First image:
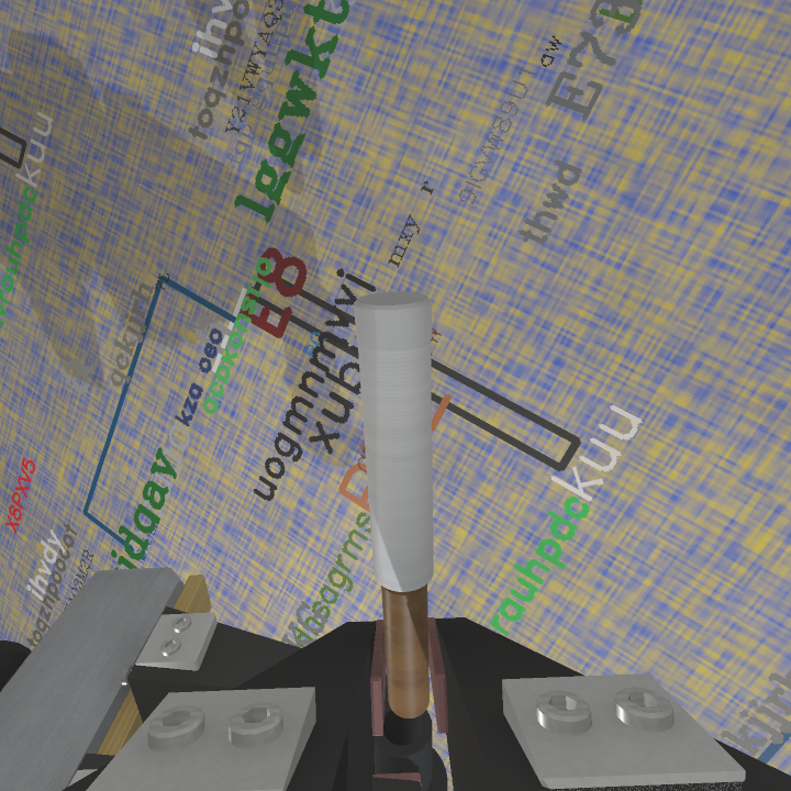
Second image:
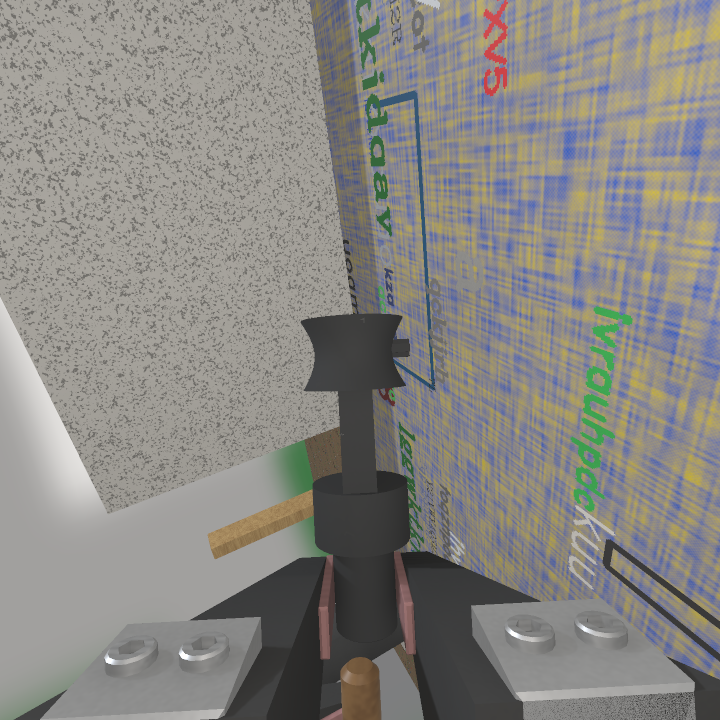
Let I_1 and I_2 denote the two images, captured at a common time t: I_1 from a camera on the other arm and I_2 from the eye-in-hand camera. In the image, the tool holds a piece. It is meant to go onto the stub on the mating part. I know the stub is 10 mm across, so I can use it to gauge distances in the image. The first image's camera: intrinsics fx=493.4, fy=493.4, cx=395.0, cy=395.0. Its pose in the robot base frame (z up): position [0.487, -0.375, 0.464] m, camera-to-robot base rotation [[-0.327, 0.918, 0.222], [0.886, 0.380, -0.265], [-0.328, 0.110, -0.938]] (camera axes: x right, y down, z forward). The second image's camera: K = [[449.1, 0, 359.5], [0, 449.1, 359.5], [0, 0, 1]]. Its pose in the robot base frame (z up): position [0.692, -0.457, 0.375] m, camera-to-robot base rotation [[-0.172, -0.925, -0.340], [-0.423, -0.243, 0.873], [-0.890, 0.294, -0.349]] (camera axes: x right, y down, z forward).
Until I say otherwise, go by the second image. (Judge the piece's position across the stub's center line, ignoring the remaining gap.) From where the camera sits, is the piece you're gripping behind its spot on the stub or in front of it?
In front

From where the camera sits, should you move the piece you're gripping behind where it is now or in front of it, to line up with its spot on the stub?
Behind

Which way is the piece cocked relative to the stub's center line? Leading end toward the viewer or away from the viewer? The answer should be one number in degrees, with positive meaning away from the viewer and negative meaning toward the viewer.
1

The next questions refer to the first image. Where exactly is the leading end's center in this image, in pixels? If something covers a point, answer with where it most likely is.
[402, 725]

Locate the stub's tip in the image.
[409, 703]

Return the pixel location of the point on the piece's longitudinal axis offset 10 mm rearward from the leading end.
[402, 750]

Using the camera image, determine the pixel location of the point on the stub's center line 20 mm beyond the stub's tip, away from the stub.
[411, 756]

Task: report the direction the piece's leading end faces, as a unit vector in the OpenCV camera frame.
[-0.02, -0.93, -0.37]

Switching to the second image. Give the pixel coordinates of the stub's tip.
[359, 665]

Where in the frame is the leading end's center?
[366, 624]

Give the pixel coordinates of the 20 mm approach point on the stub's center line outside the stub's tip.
[355, 586]

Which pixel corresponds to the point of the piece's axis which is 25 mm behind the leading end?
[361, 524]

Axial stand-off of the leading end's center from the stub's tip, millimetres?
11.3 mm

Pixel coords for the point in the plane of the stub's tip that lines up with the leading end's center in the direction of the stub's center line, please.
[369, 670]

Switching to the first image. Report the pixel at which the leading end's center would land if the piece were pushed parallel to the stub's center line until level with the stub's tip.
[400, 694]
